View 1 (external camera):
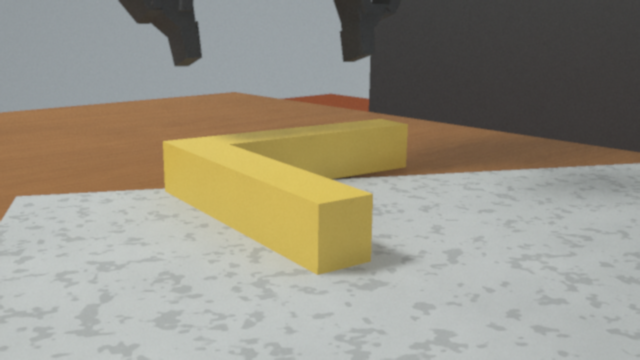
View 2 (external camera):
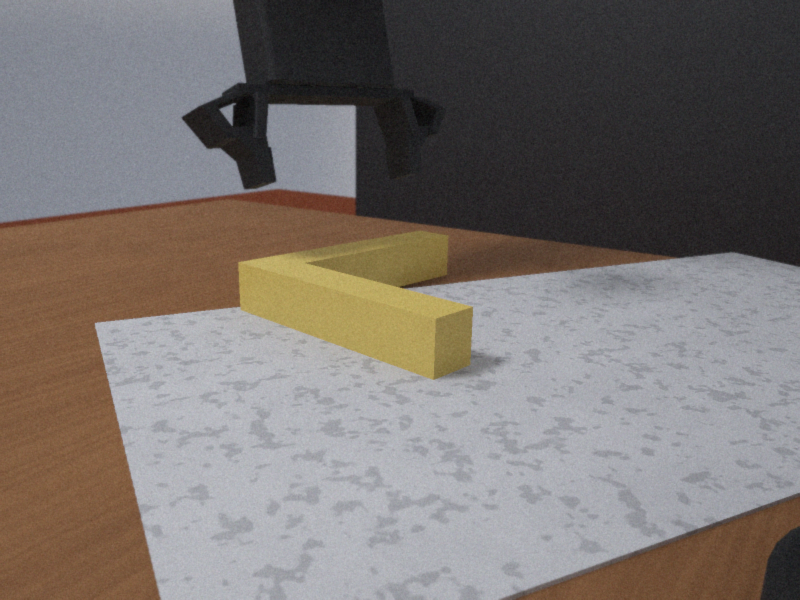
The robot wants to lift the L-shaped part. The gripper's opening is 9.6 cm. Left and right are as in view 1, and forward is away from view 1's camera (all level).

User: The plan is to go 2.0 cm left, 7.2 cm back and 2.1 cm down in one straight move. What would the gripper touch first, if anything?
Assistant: Nothing
